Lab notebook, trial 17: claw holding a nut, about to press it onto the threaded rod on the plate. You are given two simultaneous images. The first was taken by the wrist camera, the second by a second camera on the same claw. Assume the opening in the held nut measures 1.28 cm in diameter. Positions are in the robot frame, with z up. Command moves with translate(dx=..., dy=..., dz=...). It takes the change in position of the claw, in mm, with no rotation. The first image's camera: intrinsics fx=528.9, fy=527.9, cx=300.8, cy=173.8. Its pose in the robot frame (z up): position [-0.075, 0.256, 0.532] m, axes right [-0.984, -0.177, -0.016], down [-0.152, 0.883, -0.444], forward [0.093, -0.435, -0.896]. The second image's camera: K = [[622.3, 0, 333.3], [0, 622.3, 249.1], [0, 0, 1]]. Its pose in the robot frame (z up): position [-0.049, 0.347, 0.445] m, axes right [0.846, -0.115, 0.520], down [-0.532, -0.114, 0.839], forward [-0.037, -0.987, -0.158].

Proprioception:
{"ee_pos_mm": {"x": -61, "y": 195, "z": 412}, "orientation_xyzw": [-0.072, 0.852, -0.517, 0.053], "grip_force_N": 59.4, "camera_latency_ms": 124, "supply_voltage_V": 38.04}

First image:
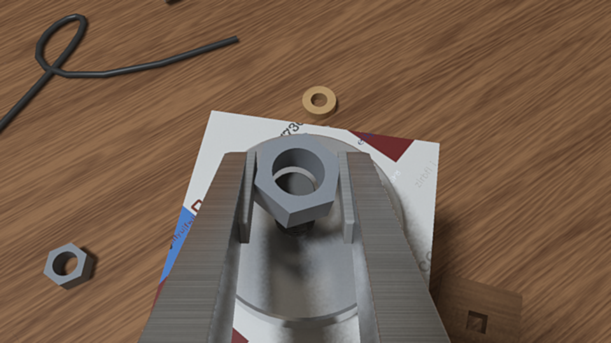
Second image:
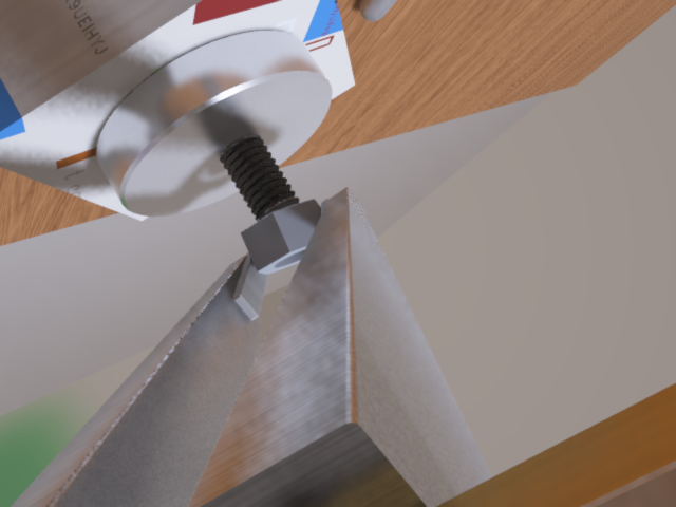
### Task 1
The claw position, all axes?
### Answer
{"x": -61, "y": 195, "z": 412}
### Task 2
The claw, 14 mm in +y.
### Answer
translate(dx=0, dy=14, dz=0)
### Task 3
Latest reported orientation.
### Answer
[-0.072, 0.852, -0.517, 0.053]
